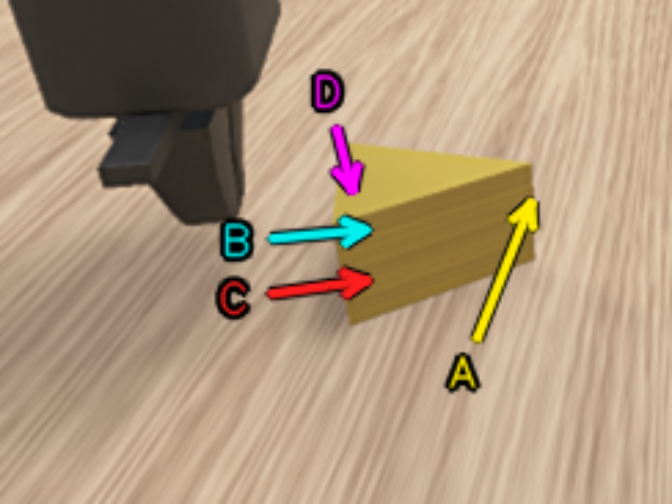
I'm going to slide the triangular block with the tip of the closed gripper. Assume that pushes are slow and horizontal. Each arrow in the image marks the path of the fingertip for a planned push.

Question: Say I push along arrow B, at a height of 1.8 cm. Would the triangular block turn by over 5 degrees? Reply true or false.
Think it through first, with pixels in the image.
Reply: The push goes from [272, 238] to [366, 229].
In the image, it goes mostly right.
The center of mass is at [409, 224].
The push's line passes through the center of mass.
Pushing right, through the center of mass, slides it with almost no turn.
Answer: false
